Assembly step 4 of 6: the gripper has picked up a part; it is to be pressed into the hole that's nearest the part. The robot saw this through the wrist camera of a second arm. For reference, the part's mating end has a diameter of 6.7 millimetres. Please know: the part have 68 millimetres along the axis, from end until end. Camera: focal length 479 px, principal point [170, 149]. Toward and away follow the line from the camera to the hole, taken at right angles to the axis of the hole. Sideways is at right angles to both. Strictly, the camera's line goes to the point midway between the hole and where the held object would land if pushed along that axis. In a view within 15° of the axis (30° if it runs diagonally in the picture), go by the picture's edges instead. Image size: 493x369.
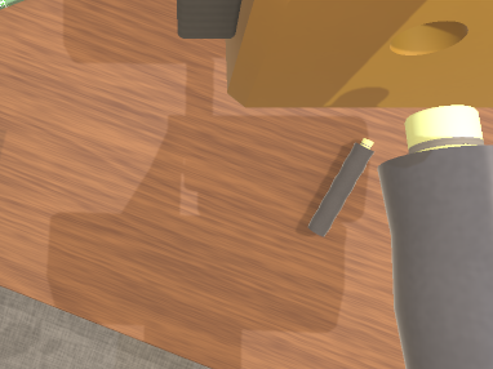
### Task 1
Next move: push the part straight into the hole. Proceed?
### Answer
Yes. It's lined up and straight, so push it straight in.
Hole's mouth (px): [427, 39]
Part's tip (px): [439, 116]
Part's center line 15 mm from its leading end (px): [463, 265]
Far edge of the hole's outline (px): [429, 53]
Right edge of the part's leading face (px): [477, 110]
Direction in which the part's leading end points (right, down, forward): [0.00, -0.96, 0.27]
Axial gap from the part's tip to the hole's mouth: 8.8 mm
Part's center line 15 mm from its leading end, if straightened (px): [463, 265]
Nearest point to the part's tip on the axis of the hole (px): [439, 116]
